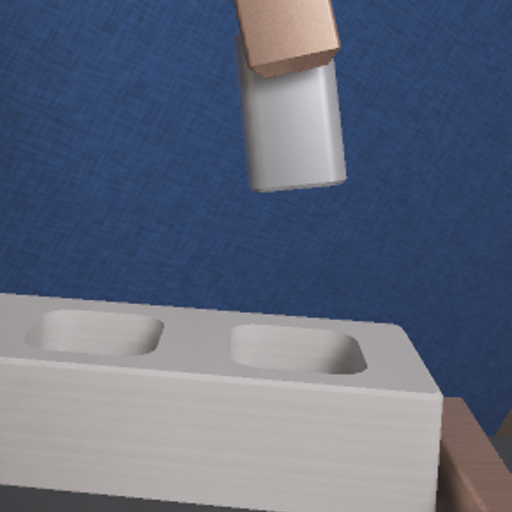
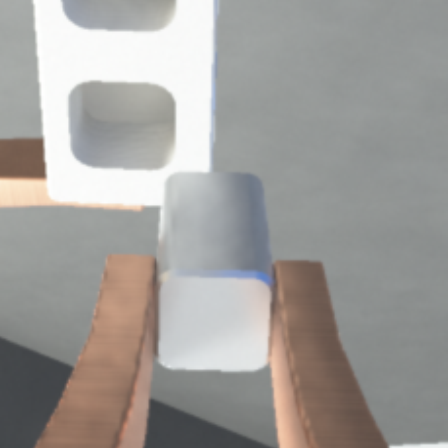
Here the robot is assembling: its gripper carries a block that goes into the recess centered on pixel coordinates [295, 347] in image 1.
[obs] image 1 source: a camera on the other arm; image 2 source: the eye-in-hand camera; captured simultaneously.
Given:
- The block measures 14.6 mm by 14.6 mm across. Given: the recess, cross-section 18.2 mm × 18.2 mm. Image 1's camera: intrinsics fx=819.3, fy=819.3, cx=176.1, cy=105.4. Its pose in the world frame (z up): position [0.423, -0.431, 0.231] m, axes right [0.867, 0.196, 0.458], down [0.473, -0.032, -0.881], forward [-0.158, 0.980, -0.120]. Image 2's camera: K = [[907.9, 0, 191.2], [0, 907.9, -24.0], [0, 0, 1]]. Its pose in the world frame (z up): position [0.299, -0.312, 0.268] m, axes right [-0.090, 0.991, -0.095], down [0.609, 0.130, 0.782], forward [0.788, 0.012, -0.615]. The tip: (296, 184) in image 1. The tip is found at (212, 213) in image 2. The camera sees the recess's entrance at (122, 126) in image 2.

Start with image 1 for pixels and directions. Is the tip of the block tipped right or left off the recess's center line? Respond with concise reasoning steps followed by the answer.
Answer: Tip at (296, 184)
10 mm back along its center line: (289, 120)
If it were straight, that would be at (300, 120)
The difference has a component of 10.7 px left
At about 6.52 px/mm, that's 10.7 / 6.52 = 1.6 mm
Its tail end leans asin(1.6 / 10) = 9° that way, so its tip points right
=> Right
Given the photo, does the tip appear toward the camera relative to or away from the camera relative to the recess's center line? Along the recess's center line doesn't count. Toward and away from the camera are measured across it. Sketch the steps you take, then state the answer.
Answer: Image 1: tip at (296, 184), recess at (295, 347)
Image 2: tip at (212, 213), recess at (122, 126)
Let g be the gap along the axis, d the offset away from image 1's camera, and s the offset to the right in image 1
s ≈ -1.3 mm
In image 1 it looks 24.3 mm out along the axis: 0.95 g + 0.31 d = 24.3
In image 2 it looks 15.4 mm across the axis (right is positive): 0.99 d + 0.11 s = 15.4
Solving: g = 20.5 mm, d = 15.7 mm
=> Away
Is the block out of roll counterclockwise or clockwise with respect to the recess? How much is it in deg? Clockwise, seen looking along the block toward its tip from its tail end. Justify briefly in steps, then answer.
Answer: Across its tip, its midline runs from (253, 188) to (339, 180)
Matched to the recess, that would run from (253, 188) to (339, 180)
So it's rolled about 0°
=> 0°
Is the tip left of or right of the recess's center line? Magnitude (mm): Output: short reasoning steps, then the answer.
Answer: Tip at (296, 184), recess at (295, 347)
Gap along the axis ≈ 20.4 mm
Pushed straight in, it lands at (288, 314)
Its miss has a component of 8.8 px left
Scale that way ≈ 6.9 px/mm
Offset = 8.8 / 6.9 = 1.3 mm
=> 1.3 mm left
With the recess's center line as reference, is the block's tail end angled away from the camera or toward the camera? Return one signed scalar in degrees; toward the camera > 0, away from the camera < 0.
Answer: -1
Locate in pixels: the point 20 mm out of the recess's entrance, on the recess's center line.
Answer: (304, 202)
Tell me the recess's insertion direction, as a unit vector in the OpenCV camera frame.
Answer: [-0.05, 1.00, 0.04]
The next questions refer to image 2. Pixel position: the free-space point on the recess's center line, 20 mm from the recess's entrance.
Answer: (106, 208)
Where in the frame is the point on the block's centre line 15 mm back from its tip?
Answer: (213, 277)
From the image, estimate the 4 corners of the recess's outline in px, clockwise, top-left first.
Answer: (65, 79), (176, 83), (176, 171), (70, 167)
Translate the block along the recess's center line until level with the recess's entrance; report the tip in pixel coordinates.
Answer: (215, 129)
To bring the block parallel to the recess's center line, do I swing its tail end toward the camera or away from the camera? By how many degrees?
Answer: 10° away
